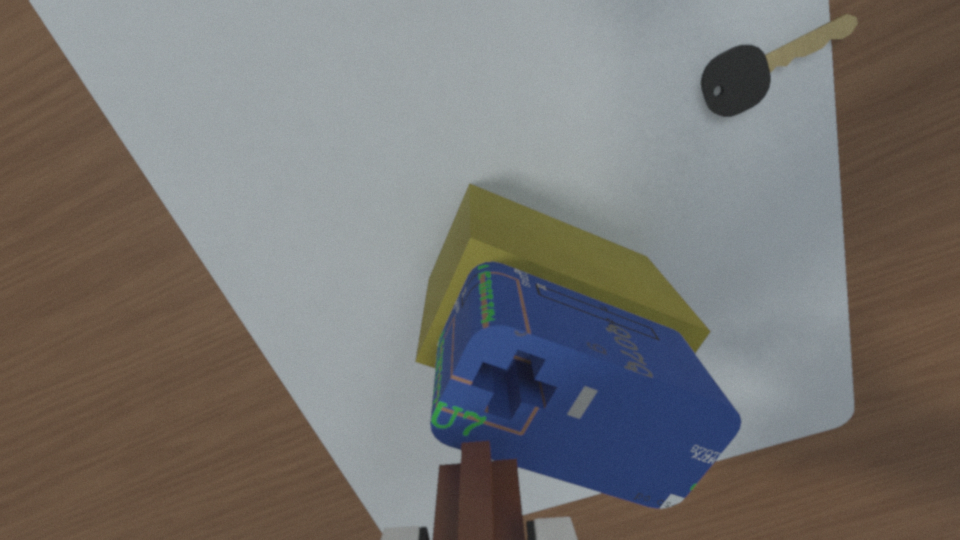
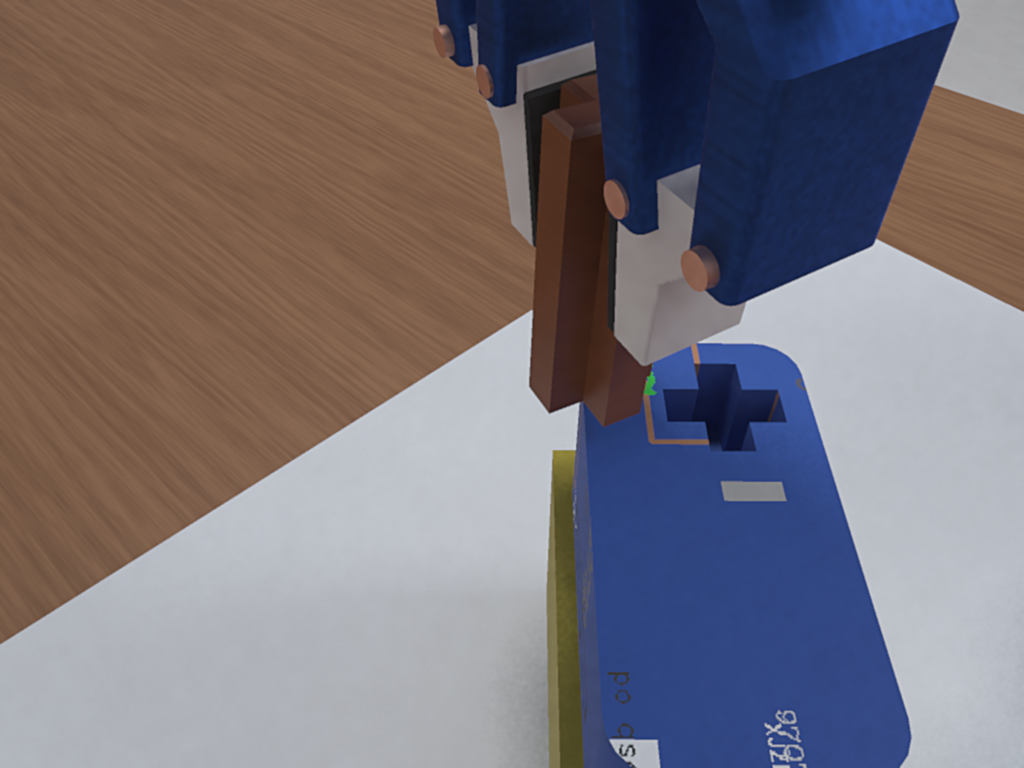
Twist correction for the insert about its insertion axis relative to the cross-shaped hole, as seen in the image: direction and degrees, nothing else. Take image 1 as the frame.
clockwise 28°
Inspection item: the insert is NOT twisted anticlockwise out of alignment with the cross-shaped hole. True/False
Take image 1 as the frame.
False
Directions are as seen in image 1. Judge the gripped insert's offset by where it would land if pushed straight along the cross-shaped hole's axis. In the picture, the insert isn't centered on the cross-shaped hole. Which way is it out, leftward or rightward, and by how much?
Leftward, 11 mm
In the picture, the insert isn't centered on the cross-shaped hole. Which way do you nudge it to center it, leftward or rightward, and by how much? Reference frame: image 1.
Rightward, 11 mm
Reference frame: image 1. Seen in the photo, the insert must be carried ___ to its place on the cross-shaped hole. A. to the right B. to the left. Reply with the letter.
A
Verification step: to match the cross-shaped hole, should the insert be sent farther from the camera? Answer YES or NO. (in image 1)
NO
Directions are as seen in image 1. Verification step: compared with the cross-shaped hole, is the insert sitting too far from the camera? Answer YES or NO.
YES
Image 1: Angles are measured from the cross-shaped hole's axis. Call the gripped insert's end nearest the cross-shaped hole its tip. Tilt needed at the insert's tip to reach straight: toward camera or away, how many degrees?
Toward, 2°
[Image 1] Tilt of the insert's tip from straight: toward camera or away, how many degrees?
Away, 2°
